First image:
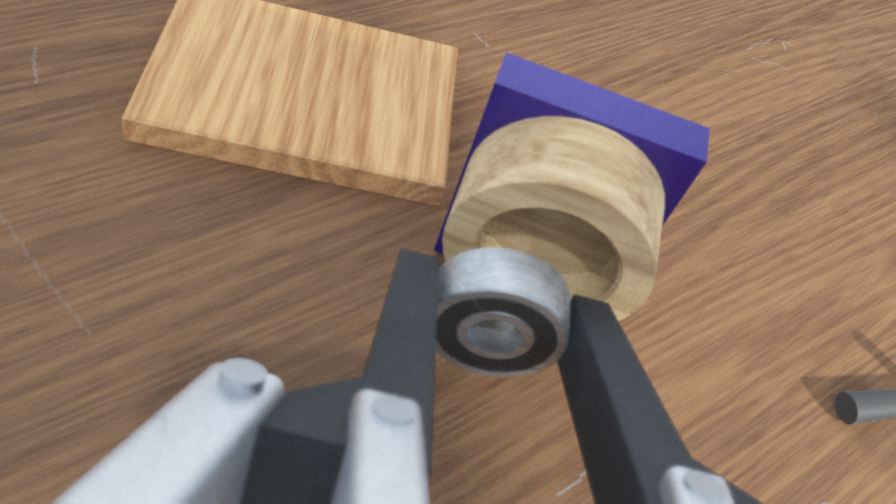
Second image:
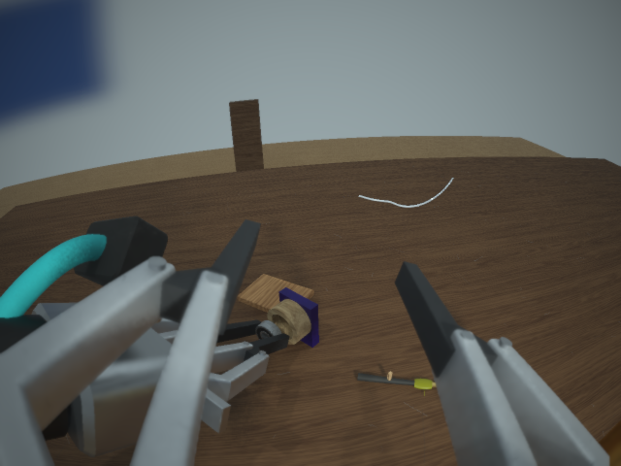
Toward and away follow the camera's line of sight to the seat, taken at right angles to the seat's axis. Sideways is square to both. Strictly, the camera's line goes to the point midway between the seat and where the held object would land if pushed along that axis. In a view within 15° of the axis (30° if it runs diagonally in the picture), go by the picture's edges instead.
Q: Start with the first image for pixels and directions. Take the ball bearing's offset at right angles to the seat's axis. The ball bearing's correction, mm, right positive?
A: 5.9 mm
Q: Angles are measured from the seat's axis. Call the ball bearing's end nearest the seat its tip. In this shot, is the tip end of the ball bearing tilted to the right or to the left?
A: It's tilted to the left.
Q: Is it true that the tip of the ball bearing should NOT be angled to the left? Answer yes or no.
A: yes
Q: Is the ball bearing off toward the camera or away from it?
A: away
